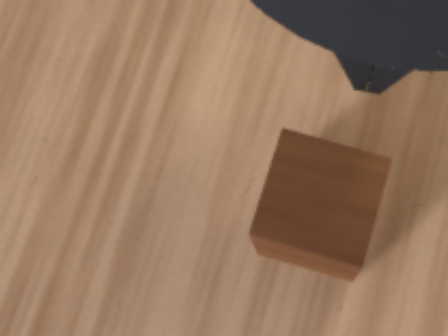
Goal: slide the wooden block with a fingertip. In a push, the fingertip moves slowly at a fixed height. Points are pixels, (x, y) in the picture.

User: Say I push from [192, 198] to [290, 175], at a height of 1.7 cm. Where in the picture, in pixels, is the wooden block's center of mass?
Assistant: [319, 210]

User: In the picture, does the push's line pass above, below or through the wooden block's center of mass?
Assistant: Above it

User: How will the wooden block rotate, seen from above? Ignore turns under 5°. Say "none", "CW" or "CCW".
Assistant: CW
